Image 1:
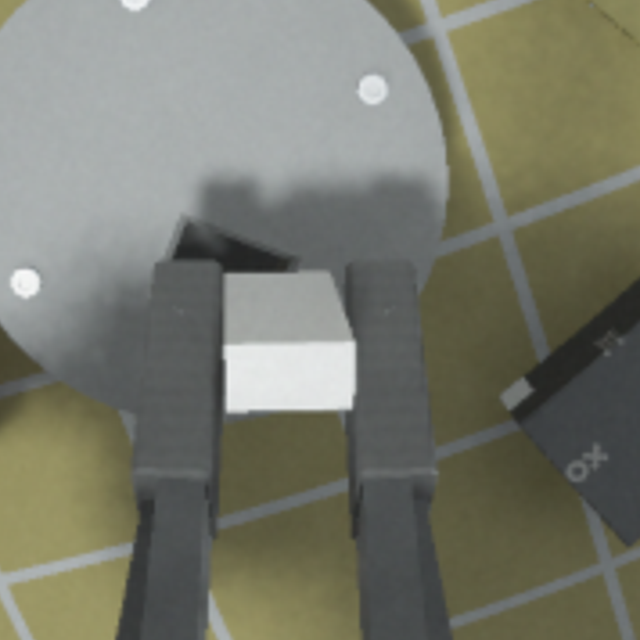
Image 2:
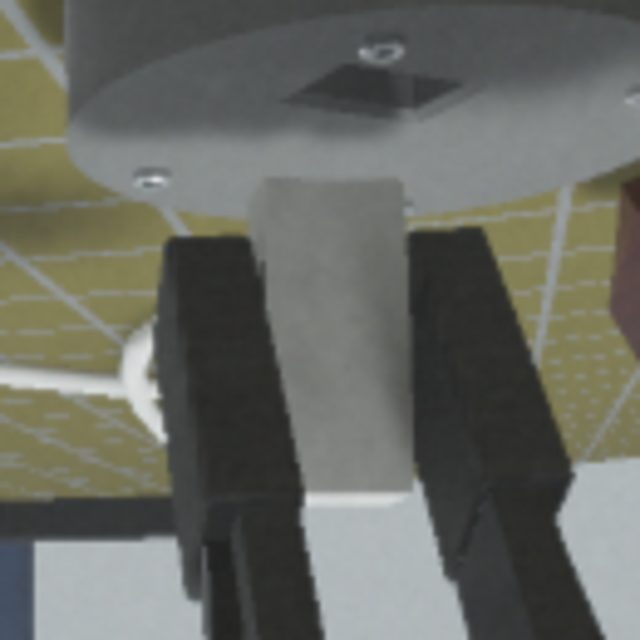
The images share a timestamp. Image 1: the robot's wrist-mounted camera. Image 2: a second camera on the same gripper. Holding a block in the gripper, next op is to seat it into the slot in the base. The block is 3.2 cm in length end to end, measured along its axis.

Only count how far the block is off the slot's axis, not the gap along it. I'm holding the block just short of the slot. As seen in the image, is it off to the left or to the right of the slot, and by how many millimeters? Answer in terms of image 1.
To the right, 7.6 mm
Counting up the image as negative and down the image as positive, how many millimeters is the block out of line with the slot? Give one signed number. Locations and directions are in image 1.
+1.1 mm
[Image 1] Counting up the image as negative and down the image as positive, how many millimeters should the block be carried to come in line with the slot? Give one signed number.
-1.1 mm
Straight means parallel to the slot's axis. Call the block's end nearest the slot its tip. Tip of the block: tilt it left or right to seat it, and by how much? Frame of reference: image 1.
Right by 2°
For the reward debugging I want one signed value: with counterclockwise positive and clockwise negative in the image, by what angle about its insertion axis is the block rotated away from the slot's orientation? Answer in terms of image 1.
22°
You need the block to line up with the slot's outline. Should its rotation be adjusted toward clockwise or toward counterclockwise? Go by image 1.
It should be adjusted toward clockwise.
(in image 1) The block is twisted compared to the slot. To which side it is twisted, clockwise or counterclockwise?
Counterclockwise
